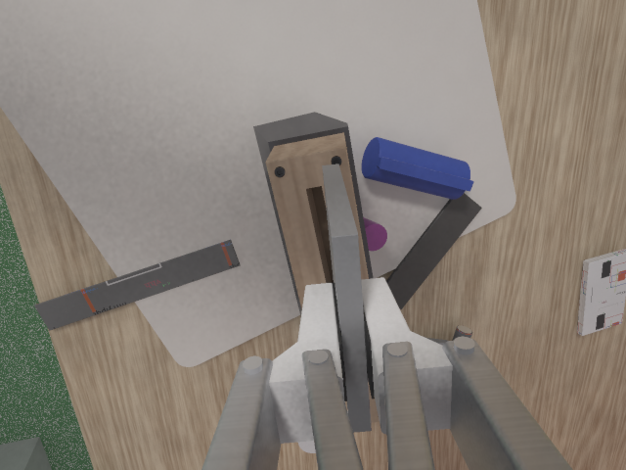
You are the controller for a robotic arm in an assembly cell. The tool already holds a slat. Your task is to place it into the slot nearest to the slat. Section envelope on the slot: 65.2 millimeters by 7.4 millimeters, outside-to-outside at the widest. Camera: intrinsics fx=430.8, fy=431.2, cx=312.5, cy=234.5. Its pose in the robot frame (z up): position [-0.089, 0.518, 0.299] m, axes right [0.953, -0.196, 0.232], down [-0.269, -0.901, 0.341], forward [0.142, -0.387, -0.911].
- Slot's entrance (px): [326, 250]
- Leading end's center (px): [337, 241]
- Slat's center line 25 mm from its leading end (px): [342, 270]
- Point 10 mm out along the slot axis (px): [326, 259]
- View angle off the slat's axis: 25 deg
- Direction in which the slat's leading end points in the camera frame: [-0.01, -0.40, 0.92]
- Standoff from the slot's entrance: 29.6 mm
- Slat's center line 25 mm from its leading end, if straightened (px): [338, 270]

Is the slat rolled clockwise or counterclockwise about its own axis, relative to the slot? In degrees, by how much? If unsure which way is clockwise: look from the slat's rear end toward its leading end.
5 deg clockwise

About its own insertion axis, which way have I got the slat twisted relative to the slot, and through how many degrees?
Clockwise, through 5 degrees.

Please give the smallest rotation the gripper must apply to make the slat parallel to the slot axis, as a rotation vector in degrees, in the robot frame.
[-1, -3, 0]

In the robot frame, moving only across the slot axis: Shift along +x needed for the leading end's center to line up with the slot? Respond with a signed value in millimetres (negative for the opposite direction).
-7.5

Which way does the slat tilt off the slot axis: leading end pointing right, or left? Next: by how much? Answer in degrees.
3 deg left

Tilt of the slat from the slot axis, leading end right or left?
Left

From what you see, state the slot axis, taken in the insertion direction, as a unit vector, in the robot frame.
[0.27, 0.00, -0.96]

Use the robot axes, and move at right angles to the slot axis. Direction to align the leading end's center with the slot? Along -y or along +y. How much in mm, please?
17.2 mm -y

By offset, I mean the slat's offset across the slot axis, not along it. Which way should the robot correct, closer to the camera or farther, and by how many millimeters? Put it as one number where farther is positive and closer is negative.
+18.3 mm

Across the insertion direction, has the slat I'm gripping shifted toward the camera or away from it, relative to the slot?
It has shifted toward the camera.
